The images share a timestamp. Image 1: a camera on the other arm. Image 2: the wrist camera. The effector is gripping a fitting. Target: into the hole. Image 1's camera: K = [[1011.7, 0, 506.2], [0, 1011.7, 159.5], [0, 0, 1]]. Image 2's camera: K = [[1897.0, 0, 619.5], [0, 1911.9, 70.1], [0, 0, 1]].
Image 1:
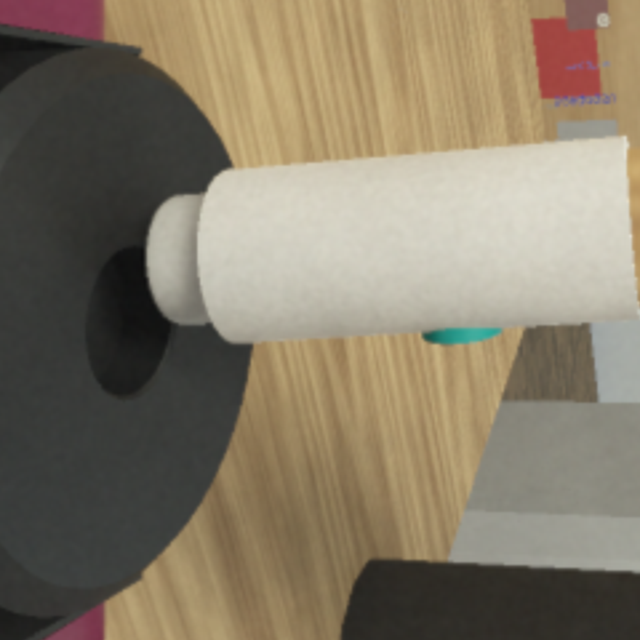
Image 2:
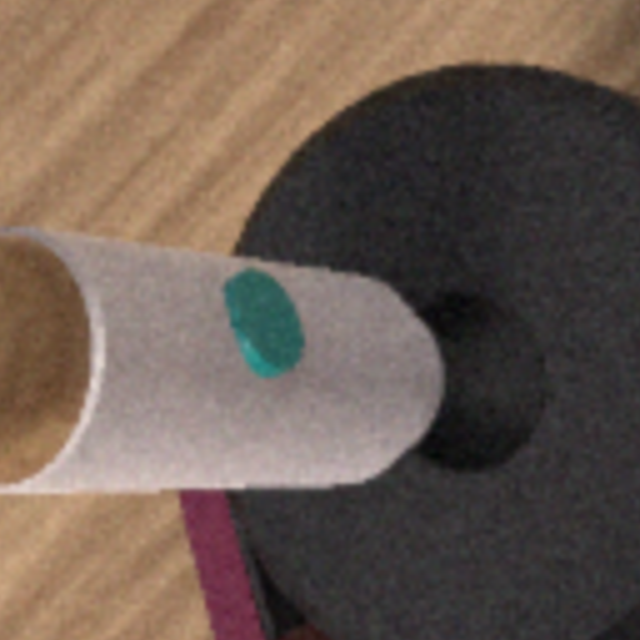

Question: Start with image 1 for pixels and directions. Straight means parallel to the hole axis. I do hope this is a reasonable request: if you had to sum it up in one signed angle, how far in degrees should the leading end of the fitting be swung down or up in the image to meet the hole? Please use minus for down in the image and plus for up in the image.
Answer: +4.9°
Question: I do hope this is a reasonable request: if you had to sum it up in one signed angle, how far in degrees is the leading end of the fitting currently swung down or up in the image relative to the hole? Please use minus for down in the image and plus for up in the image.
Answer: -4.9°
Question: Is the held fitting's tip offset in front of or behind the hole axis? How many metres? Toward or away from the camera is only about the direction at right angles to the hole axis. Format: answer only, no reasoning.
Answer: 0.001 m behind
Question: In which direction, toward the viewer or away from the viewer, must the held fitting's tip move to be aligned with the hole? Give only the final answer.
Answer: Toward
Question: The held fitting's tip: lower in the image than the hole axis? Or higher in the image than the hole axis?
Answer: Higher
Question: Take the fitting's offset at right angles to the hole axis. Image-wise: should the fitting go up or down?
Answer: Down
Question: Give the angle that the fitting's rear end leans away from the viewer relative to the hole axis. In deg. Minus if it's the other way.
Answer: 4.1
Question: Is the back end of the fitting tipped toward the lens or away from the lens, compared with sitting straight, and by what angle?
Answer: Away from the lens, 4.1°
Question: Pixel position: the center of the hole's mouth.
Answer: (135, 320)
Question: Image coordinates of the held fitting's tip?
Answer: (177, 260)
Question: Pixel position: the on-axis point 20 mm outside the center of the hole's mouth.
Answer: (333, 326)
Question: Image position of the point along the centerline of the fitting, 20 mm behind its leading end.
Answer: (380, 245)
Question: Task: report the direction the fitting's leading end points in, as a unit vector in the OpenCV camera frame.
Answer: [-0.99, 0.08, 0.15]
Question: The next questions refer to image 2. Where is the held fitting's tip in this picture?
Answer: (381, 380)
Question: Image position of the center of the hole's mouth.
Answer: (463, 382)
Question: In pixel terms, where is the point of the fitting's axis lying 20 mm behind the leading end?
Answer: (232, 372)
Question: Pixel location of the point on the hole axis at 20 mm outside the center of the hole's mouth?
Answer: (348, 389)
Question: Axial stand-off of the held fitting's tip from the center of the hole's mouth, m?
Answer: 0.003 m
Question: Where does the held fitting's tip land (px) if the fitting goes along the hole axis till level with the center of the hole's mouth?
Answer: (400, 379)
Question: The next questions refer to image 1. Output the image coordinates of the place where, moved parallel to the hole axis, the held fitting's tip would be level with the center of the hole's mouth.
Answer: (146, 259)
